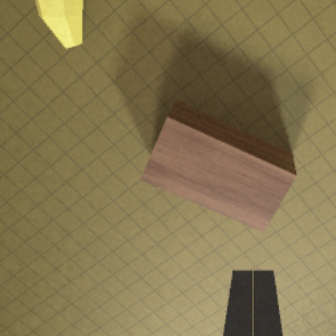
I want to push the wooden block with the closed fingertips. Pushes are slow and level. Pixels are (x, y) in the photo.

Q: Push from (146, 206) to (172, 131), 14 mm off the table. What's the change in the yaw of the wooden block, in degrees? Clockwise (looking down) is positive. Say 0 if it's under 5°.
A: 40
